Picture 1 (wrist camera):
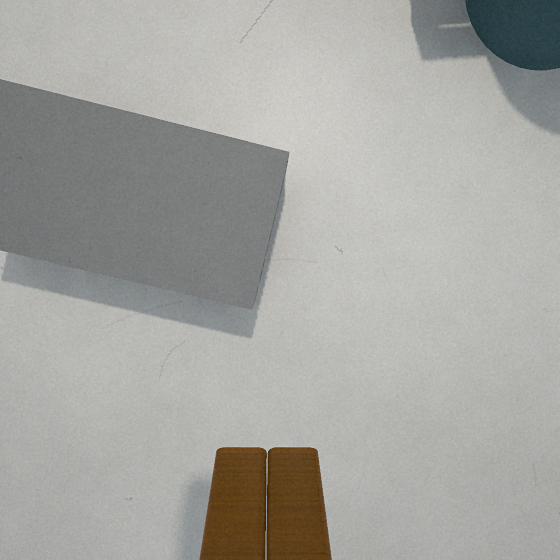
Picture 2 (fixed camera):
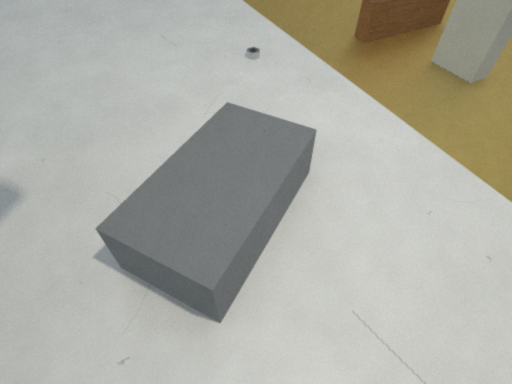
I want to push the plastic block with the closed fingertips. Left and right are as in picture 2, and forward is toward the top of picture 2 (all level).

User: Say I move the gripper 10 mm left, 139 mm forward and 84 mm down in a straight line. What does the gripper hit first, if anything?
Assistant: Nothing
